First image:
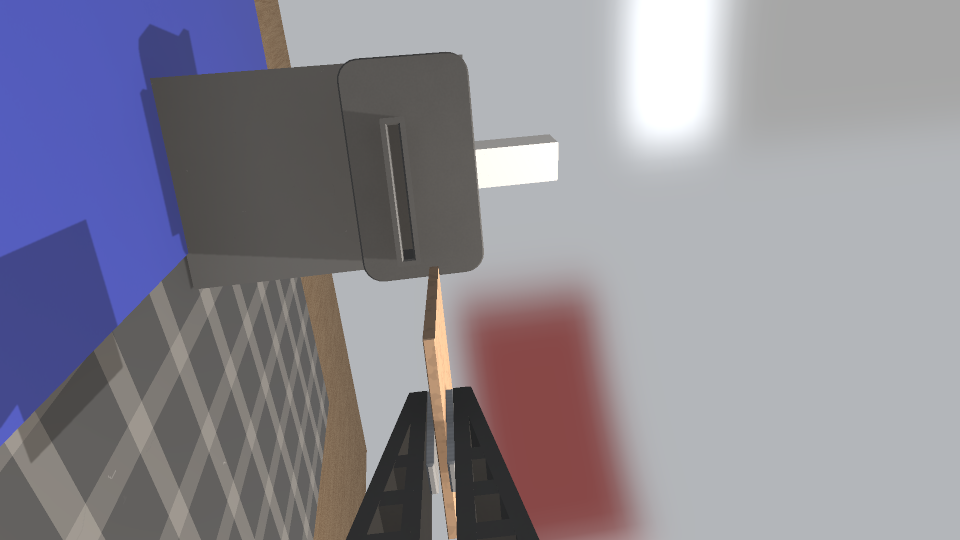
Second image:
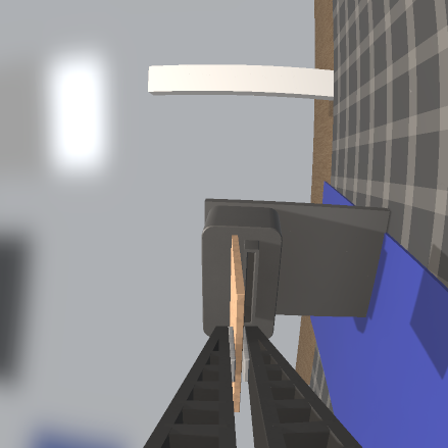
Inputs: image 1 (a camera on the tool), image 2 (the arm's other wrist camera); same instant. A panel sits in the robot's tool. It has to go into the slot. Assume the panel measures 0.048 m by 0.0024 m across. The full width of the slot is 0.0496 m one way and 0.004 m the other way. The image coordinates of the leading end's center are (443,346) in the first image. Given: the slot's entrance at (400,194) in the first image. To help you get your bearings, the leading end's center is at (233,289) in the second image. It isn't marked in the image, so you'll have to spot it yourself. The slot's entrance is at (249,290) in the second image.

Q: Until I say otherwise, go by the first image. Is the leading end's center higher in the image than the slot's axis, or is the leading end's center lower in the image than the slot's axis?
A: lower
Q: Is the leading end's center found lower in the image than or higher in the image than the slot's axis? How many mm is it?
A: lower, 36.8 mm
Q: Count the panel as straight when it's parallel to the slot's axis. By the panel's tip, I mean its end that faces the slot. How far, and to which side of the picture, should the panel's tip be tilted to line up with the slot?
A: 5° to the left
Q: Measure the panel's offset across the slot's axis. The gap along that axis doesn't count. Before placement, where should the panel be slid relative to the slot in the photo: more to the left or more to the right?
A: It should be slid more to the left.
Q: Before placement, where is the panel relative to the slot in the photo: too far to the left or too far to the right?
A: It's too far to the right.
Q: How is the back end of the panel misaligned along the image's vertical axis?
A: Tilted down
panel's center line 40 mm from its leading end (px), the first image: (442,425)
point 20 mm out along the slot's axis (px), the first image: (401,200)
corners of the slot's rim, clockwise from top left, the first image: (386,125), (398,124), (414,258), (403,260)
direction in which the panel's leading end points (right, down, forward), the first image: [-0.06, -0.30, 0.95]
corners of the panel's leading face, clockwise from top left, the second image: (231,235), (237,235), (235,335), (229,335)
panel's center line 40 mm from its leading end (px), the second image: (237,347)
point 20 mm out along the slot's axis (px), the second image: (248,309)
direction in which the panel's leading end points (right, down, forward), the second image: [0.00, -0.38, 0.92]
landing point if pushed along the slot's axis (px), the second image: (239,232)
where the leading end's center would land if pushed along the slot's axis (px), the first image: (431,289)
